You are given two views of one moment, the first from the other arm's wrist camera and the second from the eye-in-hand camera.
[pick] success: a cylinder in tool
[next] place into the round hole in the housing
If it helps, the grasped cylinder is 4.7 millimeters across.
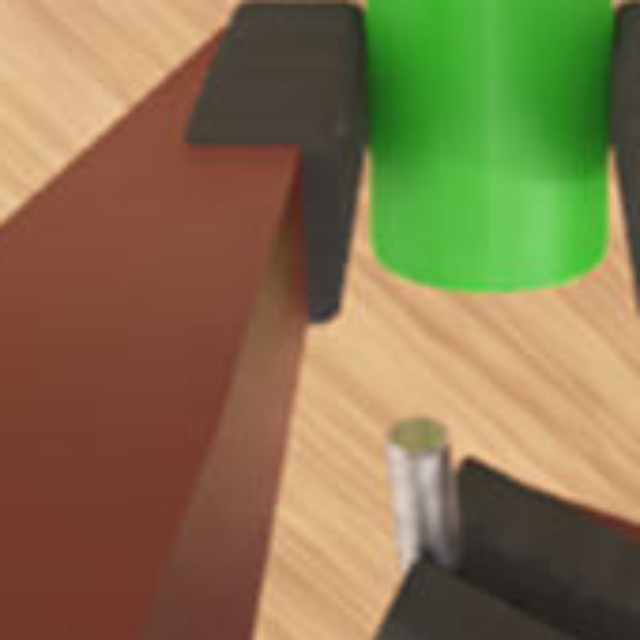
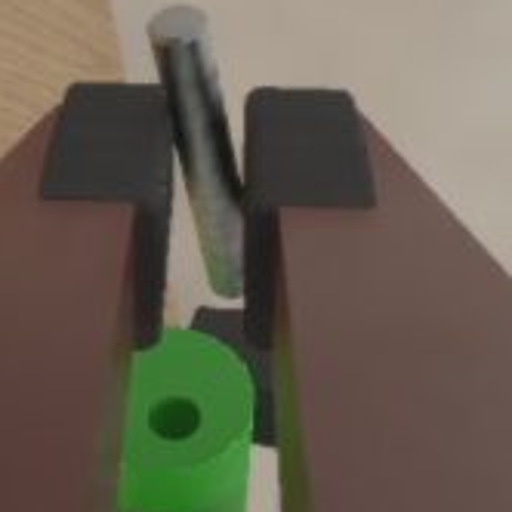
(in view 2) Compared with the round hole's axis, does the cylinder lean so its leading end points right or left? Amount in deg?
10° right
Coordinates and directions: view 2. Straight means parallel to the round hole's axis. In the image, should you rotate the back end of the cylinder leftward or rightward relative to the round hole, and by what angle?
Rightward, 10°
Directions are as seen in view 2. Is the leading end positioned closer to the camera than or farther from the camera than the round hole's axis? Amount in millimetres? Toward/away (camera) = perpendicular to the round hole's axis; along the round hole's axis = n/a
6.3 mm farther
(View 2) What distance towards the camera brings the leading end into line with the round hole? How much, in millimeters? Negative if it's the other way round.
6.3
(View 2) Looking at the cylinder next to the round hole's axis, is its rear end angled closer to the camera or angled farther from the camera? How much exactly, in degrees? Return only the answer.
2° closer
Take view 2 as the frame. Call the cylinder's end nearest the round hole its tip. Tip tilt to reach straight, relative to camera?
2° toward the camera.
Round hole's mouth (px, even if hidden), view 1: (520, 252)
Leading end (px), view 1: (416, 433)
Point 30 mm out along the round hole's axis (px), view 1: (518, 620)
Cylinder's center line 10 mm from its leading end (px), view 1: (428, 542)
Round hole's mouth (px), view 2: (174, 417)
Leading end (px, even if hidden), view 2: (235, 281)
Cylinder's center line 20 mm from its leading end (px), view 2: (200, 126)
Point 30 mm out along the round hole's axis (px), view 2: (176, 192)
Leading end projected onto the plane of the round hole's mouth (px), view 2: (230, 365)
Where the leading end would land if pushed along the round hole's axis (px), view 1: (414, 274)
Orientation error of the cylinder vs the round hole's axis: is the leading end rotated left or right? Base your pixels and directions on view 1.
Left
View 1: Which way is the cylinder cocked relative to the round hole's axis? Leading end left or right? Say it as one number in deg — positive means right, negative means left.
-4
